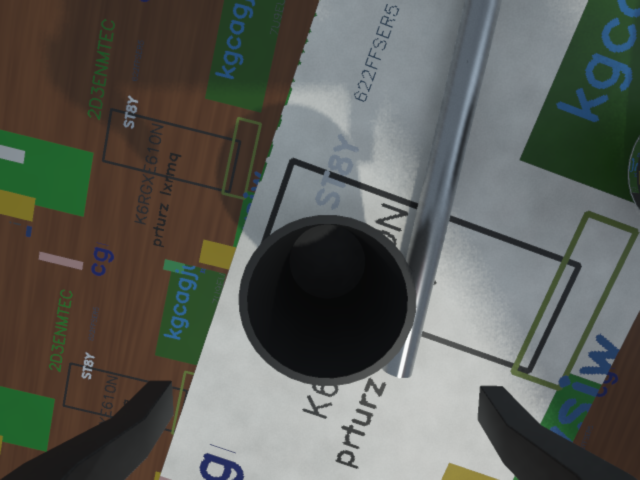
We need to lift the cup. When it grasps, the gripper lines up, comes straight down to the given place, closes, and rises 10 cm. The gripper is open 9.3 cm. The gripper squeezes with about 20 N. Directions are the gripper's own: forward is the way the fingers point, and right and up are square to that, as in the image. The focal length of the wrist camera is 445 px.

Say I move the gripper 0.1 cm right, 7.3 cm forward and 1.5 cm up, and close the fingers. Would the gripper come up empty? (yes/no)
no
